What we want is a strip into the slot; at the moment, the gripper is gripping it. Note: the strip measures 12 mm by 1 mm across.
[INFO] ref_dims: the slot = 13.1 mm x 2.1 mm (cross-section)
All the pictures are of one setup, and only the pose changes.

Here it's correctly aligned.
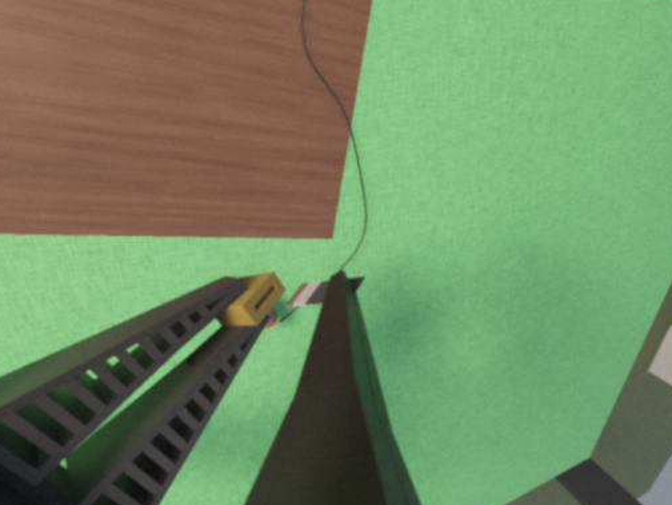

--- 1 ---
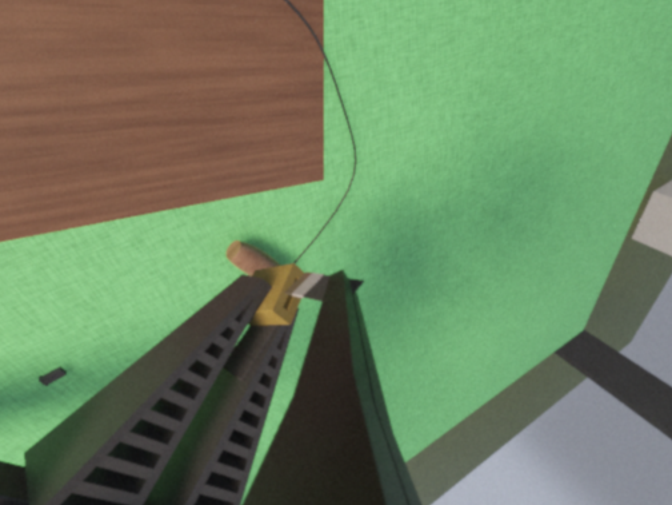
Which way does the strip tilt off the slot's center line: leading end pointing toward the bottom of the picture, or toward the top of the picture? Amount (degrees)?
Up, 11°
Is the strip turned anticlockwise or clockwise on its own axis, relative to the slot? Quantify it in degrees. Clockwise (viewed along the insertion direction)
Clockwise, 16°
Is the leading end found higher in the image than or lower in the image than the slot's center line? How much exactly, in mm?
Higher, 3.8 mm
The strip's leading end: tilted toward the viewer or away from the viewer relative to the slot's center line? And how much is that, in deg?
Away, 6°
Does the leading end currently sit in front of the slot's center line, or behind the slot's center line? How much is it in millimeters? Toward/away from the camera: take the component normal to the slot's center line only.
Behind, 1.3 mm
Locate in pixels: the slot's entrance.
x=292, y=293
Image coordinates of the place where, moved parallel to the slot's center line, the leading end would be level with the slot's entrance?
x=293, y=282
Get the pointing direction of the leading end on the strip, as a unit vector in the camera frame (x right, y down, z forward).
[-0.72, -0.08, 0.68]

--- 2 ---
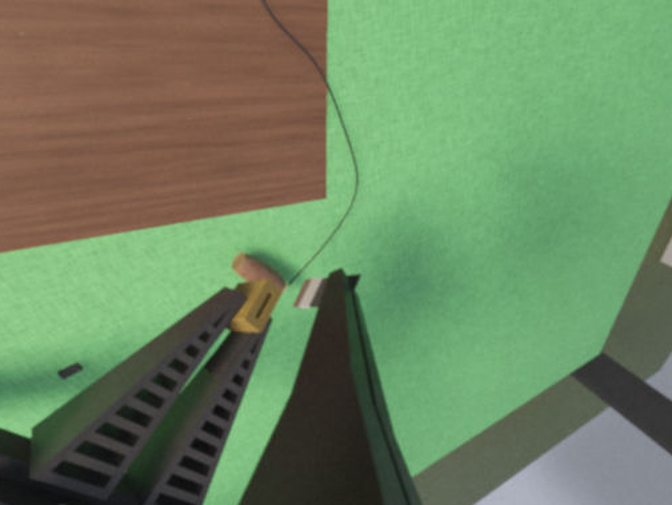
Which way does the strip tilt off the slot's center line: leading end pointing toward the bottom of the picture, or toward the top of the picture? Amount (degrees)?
Up, 1°
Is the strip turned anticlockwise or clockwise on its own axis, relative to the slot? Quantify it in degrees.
Anticlockwise, 3°
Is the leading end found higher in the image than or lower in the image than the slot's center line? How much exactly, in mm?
Higher, 3.6 mm
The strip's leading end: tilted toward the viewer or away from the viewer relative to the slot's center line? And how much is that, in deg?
Away, 6°
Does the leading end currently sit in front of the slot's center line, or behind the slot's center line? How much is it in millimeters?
In front, 3.2 mm
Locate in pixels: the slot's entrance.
x=264, y=304
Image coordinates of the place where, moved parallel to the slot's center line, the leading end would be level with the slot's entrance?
x=258, y=296
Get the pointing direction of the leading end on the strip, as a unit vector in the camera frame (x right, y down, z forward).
[-0.68, 0.09, 0.73]
